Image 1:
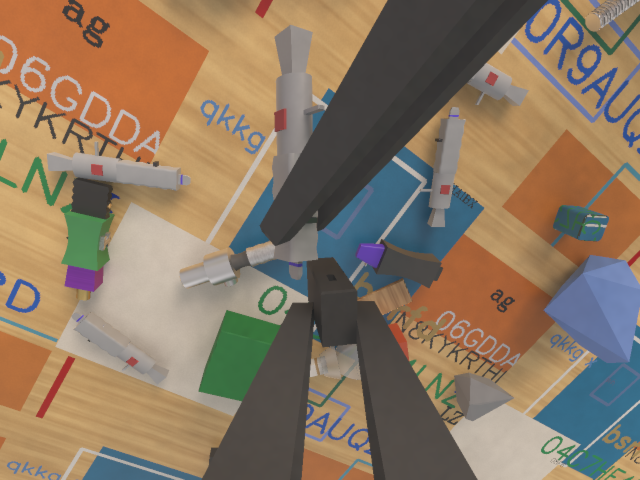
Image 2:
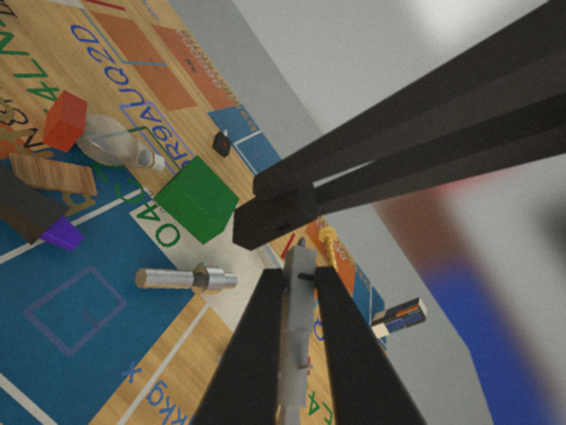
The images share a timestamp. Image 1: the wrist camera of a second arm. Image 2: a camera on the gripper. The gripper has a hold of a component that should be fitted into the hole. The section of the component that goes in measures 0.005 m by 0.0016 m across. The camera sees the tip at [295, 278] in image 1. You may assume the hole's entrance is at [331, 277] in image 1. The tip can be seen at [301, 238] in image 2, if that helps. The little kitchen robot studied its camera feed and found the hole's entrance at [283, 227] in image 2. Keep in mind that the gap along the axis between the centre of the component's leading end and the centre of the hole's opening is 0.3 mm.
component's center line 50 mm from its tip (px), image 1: [293, 99]
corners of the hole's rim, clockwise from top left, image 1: [326, 274], [333, 274], [337, 280], [329, 281]
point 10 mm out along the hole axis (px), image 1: [330, 244]
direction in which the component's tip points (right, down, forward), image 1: [0.00, 0.99, 0.13]
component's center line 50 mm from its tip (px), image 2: [291, 387]
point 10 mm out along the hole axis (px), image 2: [284, 252]
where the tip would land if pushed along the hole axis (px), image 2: [301, 238]
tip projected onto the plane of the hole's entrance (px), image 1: [295, 279]
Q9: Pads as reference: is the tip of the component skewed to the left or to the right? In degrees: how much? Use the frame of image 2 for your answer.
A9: right, 6°
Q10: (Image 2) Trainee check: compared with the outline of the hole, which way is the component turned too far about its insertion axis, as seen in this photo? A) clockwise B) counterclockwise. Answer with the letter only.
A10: B
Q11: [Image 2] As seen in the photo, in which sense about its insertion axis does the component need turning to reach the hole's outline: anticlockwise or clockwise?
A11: clockwise
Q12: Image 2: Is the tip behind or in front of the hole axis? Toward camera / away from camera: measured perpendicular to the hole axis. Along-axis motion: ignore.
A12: behind
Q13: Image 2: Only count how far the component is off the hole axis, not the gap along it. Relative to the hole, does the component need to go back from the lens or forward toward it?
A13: Forward toward the lens, 8.5 mm.
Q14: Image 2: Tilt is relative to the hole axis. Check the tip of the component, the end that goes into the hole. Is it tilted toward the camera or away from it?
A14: Toward the camera
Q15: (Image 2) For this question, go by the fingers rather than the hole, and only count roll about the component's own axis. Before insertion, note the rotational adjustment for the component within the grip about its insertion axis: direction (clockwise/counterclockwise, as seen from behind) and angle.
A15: Counterclockwise, 24°
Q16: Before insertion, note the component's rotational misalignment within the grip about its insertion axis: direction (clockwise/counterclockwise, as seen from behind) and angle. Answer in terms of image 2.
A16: Clockwise, 24°
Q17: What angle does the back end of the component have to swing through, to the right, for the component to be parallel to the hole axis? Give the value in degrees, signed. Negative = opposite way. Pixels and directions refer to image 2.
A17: 7
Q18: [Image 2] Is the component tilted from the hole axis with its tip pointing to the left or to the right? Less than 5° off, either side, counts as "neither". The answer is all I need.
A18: right
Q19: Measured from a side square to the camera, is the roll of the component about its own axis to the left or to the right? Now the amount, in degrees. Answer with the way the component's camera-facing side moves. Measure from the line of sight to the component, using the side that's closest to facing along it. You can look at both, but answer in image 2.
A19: Hard to tell from this view: probably between 8° right and 39° right. A closer look or another angle would help.
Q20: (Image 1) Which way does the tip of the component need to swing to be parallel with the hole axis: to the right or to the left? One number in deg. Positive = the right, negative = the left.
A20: 2
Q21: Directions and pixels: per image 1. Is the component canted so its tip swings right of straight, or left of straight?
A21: Left
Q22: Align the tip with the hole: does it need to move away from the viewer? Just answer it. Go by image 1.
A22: yes
